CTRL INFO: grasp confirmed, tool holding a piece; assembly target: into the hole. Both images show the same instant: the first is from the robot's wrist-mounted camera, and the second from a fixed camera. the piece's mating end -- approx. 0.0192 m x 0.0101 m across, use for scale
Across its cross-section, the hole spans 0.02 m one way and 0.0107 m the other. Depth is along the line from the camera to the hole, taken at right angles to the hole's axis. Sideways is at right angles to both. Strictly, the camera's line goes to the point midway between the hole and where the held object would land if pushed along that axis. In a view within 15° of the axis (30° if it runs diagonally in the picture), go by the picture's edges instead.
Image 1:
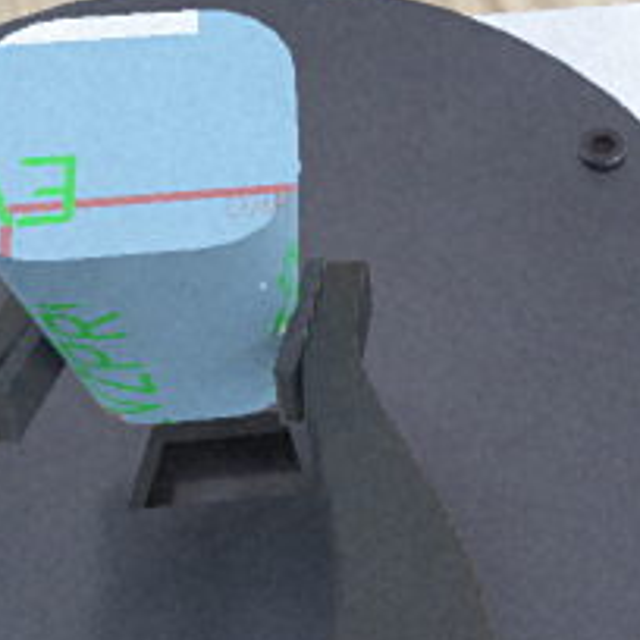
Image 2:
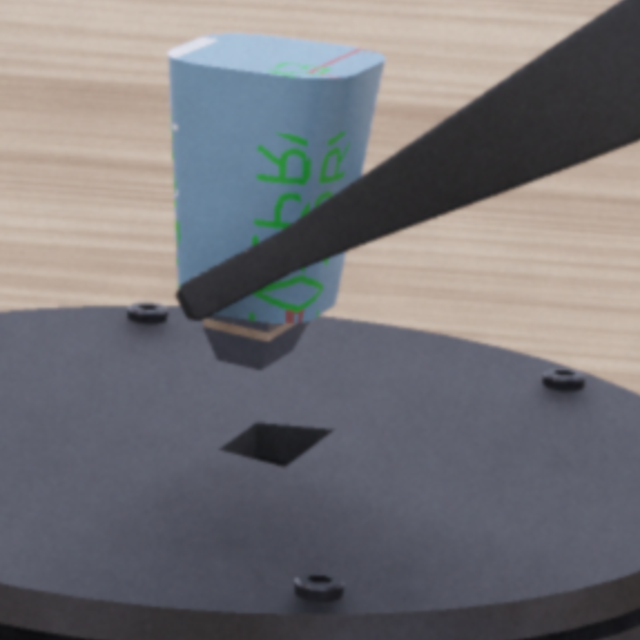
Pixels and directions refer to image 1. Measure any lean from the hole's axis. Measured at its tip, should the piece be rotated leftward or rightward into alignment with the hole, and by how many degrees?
Rightward, 2°
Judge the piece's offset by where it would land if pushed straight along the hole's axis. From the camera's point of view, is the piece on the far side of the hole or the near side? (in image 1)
The far side
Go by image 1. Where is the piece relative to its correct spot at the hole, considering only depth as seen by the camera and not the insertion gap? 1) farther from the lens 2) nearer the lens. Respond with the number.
1
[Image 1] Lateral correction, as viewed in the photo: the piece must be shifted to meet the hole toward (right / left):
Left
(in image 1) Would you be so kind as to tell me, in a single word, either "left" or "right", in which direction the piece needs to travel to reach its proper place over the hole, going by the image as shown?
left
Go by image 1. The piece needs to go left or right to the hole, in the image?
Left
